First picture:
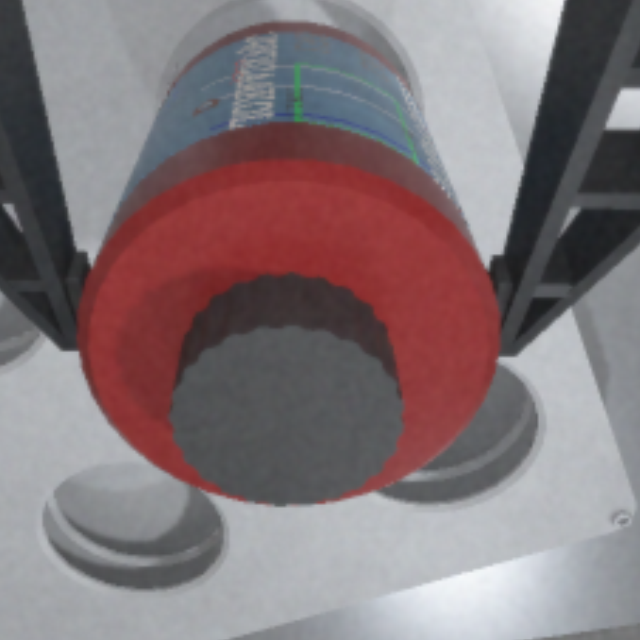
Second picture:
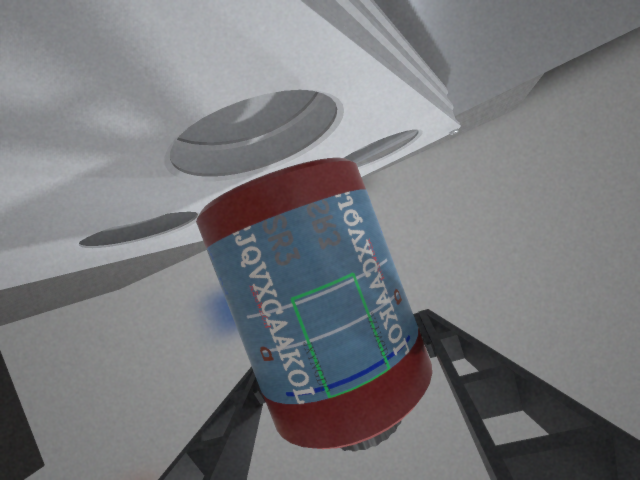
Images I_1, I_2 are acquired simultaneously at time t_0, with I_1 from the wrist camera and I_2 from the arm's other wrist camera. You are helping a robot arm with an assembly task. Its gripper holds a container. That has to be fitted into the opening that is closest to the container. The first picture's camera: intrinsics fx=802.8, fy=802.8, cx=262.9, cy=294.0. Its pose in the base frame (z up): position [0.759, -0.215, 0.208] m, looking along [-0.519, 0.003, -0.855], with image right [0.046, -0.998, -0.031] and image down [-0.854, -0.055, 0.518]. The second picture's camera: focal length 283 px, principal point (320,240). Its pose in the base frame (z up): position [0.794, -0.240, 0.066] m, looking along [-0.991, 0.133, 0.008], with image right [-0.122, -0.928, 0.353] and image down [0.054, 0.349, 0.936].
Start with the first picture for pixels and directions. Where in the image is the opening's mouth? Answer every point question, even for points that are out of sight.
(288,129)
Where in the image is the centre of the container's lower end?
(288,156)
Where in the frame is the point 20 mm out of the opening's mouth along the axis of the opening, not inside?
(288,161)
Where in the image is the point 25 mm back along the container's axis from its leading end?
(288,207)
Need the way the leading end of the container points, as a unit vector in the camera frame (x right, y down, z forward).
[0.03, -0.52, 0.85]
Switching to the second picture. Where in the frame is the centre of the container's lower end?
(277,191)
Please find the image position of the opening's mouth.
(260,145)
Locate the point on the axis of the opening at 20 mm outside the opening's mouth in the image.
(280,198)
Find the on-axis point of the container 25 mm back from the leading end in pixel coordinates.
(303,257)
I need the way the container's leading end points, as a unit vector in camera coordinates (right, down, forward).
[-0.36, -0.93, -0.01]
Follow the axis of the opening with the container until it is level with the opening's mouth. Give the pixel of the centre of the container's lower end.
(260,145)
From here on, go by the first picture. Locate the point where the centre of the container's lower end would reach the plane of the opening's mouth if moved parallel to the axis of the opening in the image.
(288,129)
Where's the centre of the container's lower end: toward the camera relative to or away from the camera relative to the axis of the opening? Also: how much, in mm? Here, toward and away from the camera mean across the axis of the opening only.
0 mm
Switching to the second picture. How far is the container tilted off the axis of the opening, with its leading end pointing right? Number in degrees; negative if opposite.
-0.2
